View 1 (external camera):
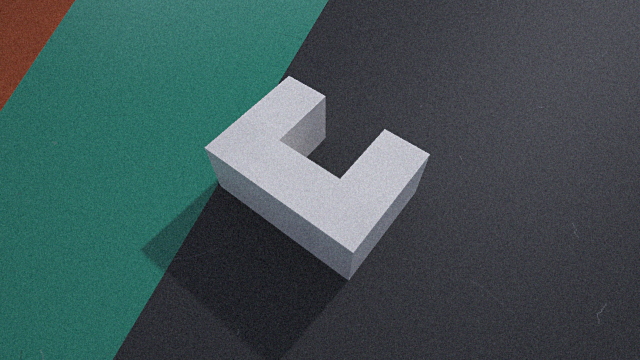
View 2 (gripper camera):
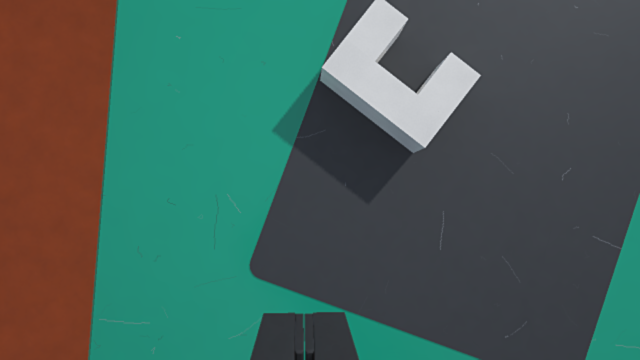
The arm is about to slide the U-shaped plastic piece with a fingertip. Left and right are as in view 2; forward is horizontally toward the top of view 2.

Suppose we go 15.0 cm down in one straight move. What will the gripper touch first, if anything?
Nothing
